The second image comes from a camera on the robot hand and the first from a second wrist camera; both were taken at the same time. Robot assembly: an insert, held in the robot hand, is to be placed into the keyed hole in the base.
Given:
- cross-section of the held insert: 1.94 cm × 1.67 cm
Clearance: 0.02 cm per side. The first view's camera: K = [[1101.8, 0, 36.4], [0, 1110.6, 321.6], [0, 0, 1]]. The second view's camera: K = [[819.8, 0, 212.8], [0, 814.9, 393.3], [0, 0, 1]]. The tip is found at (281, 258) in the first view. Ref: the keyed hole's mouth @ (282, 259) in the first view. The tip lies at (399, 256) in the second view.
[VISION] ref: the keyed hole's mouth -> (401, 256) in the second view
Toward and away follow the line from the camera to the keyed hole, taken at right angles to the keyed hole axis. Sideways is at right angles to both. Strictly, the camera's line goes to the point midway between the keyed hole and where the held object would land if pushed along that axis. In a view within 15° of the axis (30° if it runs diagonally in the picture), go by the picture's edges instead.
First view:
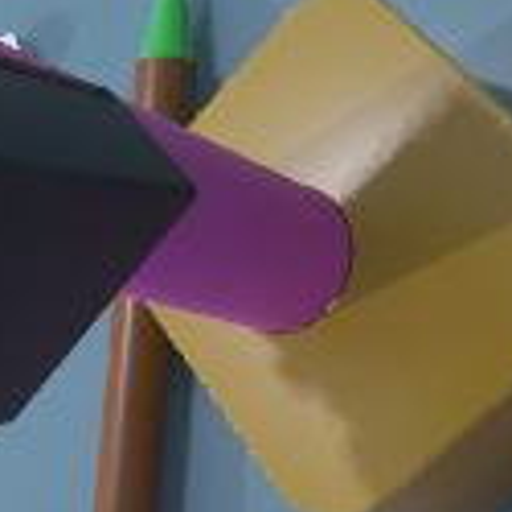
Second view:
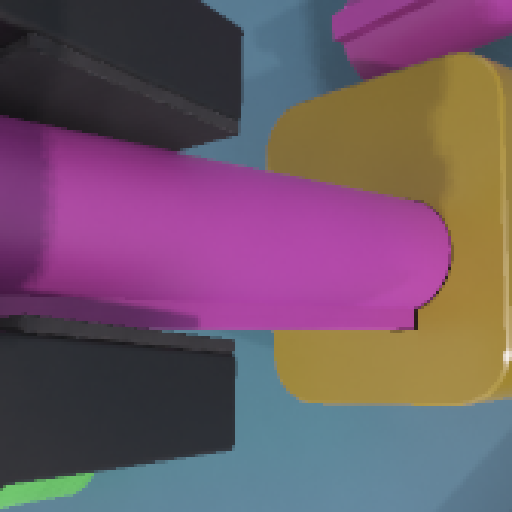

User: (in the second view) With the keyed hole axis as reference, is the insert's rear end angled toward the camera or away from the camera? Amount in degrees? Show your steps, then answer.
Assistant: Tip at (399, 256)
50 mm back along its center line: (145, 227)
If it were straight, that would be at (140, 234)
The difference has a component of 5.0 px toward the camera
At about 5.83 px/mm, that's 5.0 / 5.83 = 0.9 mm
Its rear end leans asin(0.9 / 50) = 1° that way, so its tip points away from the camera
Answer: toward, 1°
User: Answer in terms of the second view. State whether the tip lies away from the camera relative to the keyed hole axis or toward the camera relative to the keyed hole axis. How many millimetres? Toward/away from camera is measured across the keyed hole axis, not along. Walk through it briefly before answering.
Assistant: The second view: tip at (399, 256), keyed hole at (401, 256)
The first view: tip at (281, 258), keyed hole at (282, 259)
Let g be the gap along the axis, d the offset away from the second view's camera, and s the offset downward in the second view
s ≈ -0.1 mm
In the second view it looks 0.2 mm out along the axis: 0.55 g + 0.83 d = 0.2
In the first view it looks 0.1 mm out along the axis: 0.53 g - 0.48 d + 0.7 s = 0.1
Solving: g = 0.3 mm, d = 0.0 mm
Answer: 0.0 mm
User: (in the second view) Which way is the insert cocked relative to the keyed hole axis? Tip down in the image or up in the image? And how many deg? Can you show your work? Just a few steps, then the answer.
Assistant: Tip at (399, 256)
50 mm back along its center line: (145, 227)
If it were straight, that would be at (140, 234)
The difference has a component of 7.9 px up in the image
At about 9.36 px/mm, that's 7.9 / 9.36 = 0.8 mm
Its rear end leans asin(0.8 / 50) = 1° that way, so its tip points down in the image
Answer: down, 1°
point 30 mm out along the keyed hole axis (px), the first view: (121, 192)
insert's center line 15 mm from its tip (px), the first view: (207, 231)
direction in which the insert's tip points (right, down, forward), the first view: [0.67, 0.14, 0.73]
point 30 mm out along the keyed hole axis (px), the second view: (266, 245)
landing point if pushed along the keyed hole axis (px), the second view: (401, 256)
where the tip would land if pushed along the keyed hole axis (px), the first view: (282, 259)
